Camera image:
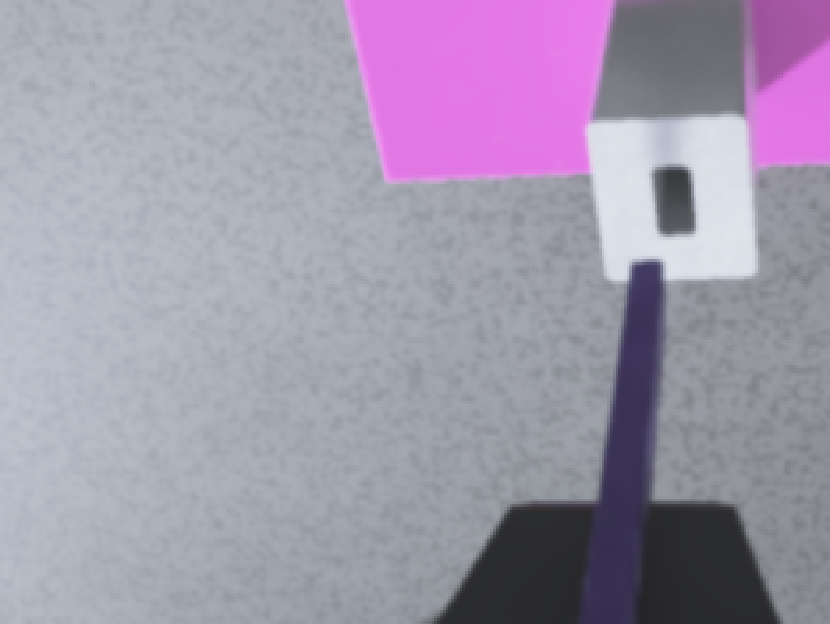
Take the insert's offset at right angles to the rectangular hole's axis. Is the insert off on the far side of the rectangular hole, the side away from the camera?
Yes
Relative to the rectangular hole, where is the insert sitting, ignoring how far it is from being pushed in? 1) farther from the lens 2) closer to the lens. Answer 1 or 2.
1
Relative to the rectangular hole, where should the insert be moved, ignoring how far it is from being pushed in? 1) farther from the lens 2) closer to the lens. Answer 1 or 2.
2
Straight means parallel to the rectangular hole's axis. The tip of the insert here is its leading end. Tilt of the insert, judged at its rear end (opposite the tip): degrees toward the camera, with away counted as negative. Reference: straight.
14.8°
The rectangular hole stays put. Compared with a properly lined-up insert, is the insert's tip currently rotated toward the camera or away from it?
The tip is rotated 14.8° away from the camera.
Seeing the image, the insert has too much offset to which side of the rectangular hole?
The left
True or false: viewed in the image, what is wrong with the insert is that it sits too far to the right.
False
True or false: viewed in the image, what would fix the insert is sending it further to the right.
True
